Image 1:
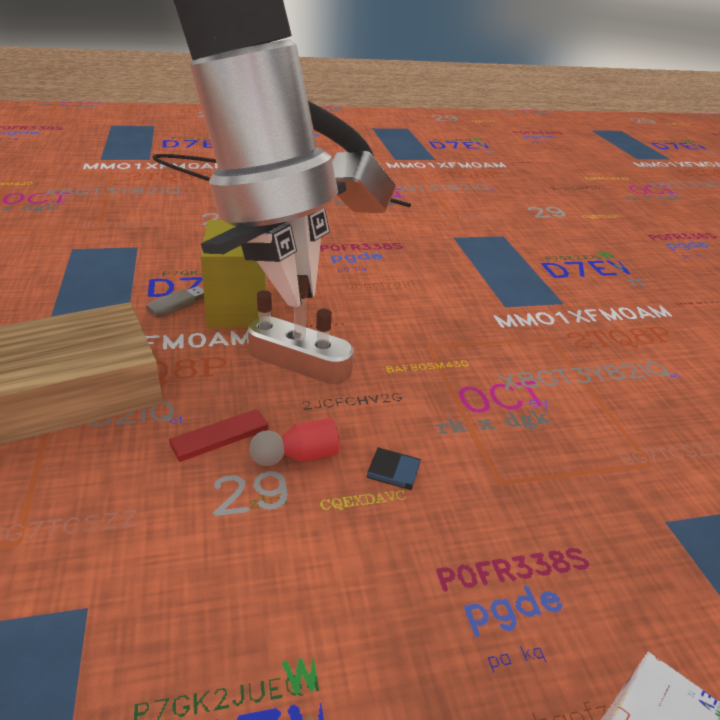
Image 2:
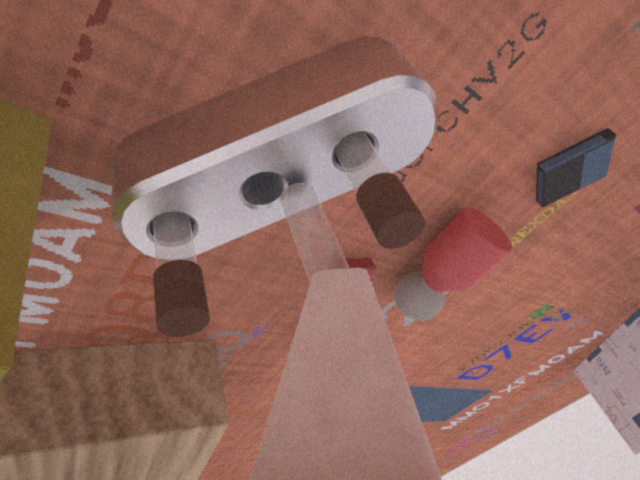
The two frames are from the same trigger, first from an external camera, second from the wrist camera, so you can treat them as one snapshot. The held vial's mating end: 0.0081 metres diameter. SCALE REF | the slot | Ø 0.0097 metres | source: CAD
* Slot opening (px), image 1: (293, 334)
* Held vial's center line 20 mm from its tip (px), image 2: (323, 261)
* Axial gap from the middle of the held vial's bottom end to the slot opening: 2.1 mm
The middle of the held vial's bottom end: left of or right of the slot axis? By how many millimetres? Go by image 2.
Right, 6.7 mm
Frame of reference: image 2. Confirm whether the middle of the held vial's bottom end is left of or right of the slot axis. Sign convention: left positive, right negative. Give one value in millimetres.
-6.7
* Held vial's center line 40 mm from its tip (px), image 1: (300, 285)
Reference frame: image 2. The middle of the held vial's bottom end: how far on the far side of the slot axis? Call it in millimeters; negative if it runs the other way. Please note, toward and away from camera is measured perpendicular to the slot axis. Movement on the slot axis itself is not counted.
2.7
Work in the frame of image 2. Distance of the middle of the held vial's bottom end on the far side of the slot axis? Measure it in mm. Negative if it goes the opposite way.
2.7
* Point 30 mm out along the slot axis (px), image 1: (293, 296)
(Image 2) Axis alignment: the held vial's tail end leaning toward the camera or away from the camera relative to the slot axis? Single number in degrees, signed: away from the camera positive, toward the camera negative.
0
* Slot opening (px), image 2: (264, 191)
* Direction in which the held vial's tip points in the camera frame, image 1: [-0.07, 0.80, 0.60]
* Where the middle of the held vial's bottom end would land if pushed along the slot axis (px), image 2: (294, 189)
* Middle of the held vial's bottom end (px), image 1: (299, 337)
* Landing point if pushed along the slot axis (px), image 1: (299, 339)
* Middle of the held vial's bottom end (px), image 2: (297, 195)
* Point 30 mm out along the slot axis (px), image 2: (299, 298)
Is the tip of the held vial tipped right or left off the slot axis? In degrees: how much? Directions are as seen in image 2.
0°
